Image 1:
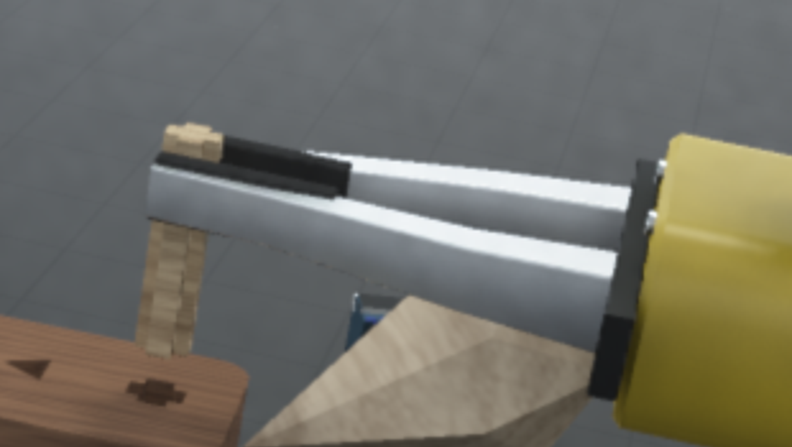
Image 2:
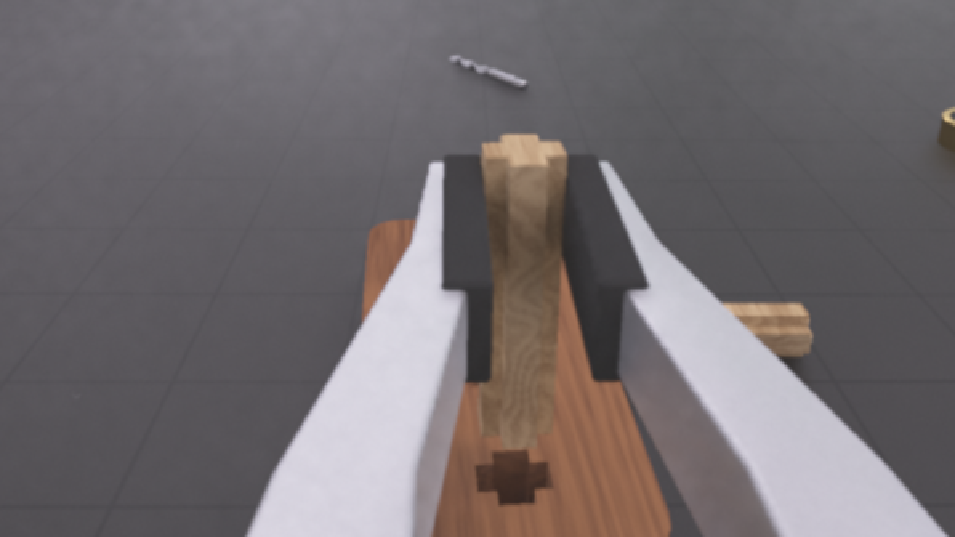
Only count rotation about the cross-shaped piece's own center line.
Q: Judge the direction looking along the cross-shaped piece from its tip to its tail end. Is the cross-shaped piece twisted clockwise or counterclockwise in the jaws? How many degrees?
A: Clockwise, 3°
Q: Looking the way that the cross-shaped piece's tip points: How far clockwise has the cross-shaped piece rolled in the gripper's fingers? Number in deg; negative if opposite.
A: -3
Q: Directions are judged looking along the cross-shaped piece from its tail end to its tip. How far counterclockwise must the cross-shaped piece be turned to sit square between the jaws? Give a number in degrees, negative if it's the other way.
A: -3
